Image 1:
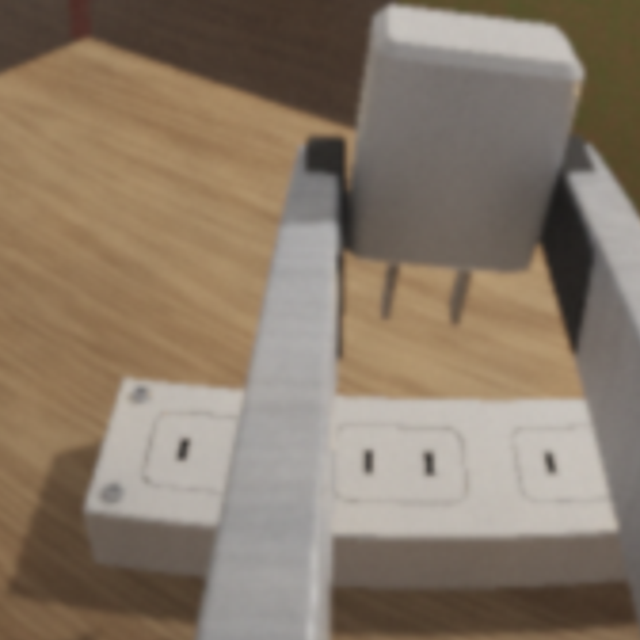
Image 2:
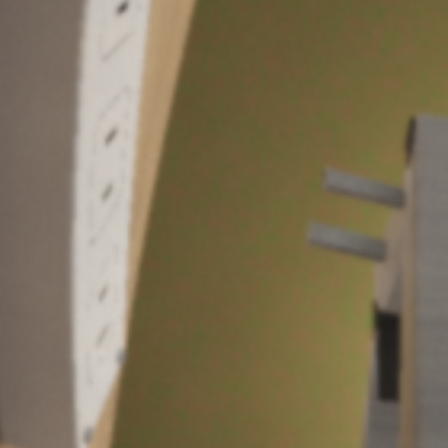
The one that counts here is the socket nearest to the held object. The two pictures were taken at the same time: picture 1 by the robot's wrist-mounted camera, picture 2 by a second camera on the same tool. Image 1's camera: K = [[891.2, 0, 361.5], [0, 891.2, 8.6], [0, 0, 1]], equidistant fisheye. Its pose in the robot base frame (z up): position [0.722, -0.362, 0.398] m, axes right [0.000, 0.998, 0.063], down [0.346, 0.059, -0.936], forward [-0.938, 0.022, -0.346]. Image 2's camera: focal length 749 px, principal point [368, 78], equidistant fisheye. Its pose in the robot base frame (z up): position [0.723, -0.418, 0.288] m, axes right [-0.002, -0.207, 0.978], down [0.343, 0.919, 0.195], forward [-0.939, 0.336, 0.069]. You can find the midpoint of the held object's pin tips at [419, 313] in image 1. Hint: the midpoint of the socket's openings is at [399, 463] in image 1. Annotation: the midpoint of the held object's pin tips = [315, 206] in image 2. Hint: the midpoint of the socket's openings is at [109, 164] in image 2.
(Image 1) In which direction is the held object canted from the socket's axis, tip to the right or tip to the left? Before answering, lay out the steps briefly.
Tip at [419, 313]
50 mm back along its center line: [472, 66]
If it were straight, that would be at [449, 64]
The difference has a component of 23.2 px to the right
At about 6.4 px/mm, that's 23.2 / 6.4 = 3.6 mm
Its tail end leans asin(3.6 / 50) = 4° that way, so its tip points to the left
=> left

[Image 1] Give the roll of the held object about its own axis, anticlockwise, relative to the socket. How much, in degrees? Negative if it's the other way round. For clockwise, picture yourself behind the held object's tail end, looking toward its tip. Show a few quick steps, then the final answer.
Across its tip, its midline runs from [380, 310] to [457, 316]
Matched to the socket, that would run from [380, 310] to [457, 316]
So it's rolled about 0°
=> 0

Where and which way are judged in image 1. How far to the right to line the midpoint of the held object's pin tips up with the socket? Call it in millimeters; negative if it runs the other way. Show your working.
Tip at [419, 313], socket at [399, 463]
Gap along the axis ≈ 41.6 mm
Pushed straight in, it lands at [399, 460]
Its miss has a component of 0.4 px to the left
Scale that way ≈ 4.79 px/mm
Offset = 0.4 / 4.79 = 0.1 mm
=> 0.1
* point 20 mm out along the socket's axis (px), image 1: [408, 398]
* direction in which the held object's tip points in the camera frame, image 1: [-0.14, 0.93, 0.35]
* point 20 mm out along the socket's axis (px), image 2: [206, 186]
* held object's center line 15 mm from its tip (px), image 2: [389, 224]
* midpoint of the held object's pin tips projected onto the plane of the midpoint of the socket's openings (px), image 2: [110, 163]
